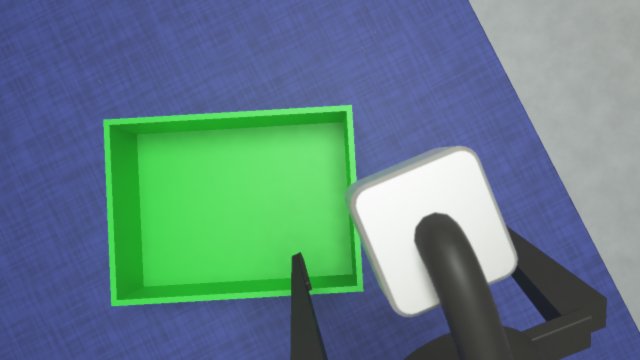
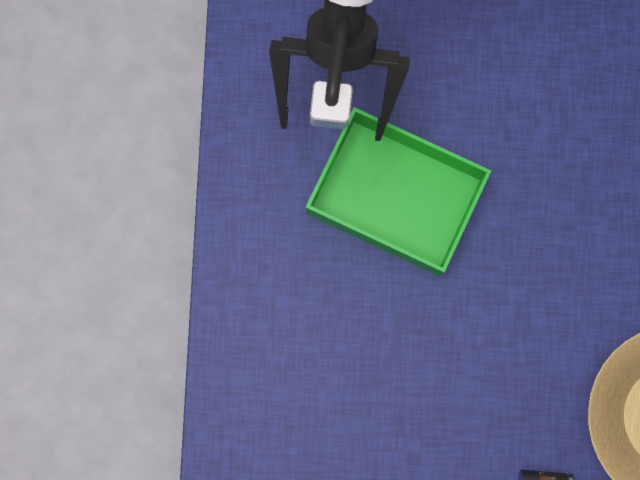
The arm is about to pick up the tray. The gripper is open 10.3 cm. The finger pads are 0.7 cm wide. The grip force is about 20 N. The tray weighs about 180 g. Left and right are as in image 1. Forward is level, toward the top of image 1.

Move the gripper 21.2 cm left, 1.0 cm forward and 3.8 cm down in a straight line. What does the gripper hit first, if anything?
Nothing
